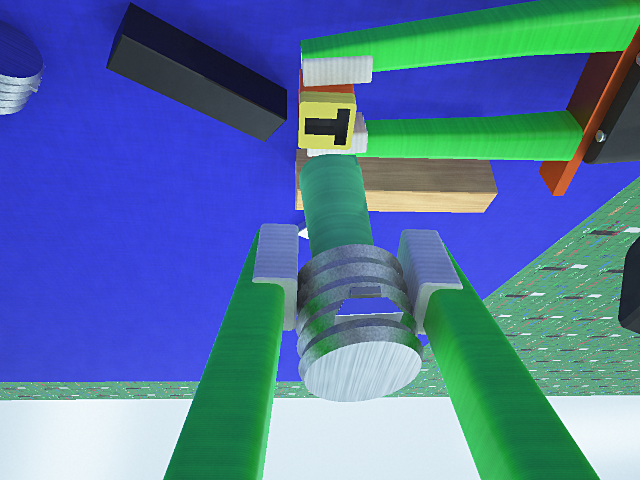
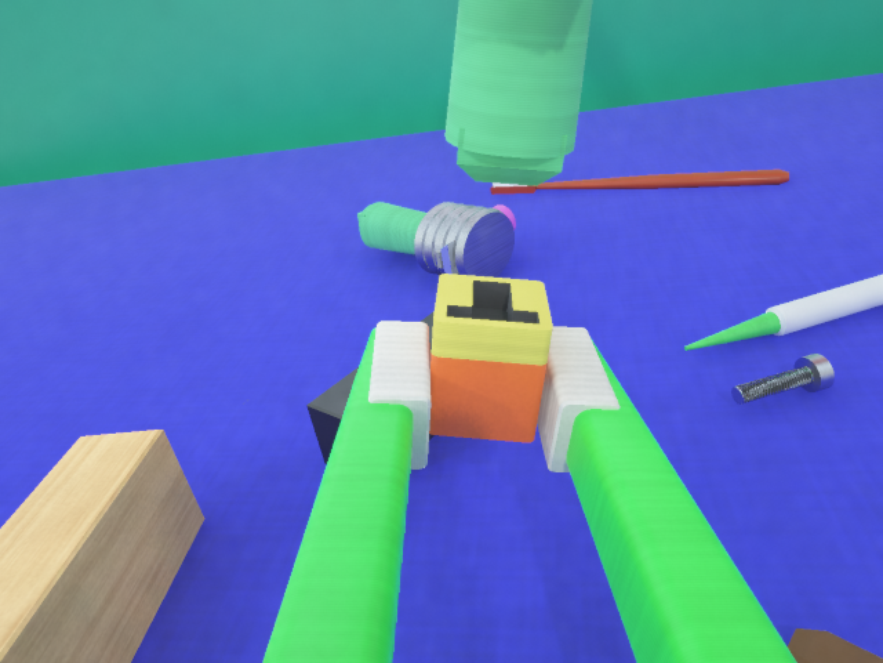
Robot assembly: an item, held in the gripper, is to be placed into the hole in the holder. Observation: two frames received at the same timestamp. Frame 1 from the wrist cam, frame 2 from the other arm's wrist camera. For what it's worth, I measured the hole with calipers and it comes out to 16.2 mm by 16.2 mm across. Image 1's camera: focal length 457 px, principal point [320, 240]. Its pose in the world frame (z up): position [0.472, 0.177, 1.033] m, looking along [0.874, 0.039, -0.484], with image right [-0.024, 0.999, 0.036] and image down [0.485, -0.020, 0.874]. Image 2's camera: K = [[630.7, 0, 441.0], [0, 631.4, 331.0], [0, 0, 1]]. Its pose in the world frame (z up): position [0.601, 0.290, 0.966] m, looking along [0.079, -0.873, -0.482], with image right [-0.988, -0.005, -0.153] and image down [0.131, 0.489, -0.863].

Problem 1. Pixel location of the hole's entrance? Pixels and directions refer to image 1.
[326, 126]

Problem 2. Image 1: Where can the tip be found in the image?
[328, 167]

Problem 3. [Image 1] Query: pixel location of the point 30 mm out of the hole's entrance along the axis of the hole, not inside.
[330, 180]

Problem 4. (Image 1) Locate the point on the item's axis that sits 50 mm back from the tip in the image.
[348, 288]

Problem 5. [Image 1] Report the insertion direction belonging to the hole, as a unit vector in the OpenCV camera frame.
[-0.03, -0.75, 0.66]

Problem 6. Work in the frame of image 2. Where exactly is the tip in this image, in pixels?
[505, 173]

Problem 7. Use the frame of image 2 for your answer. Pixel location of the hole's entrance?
[492, 299]

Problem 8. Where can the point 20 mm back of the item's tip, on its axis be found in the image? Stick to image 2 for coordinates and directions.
[520, 42]

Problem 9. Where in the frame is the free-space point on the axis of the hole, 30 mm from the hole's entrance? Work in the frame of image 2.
[510, 131]

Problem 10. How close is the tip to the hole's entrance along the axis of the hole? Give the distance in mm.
23.0 mm

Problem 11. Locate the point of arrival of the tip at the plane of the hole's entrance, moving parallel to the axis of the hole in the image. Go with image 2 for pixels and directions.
[491, 298]

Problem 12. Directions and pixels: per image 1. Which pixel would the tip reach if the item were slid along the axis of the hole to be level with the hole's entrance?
[325, 127]

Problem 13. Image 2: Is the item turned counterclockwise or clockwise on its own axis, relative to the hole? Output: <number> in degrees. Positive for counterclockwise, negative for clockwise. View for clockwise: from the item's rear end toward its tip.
0
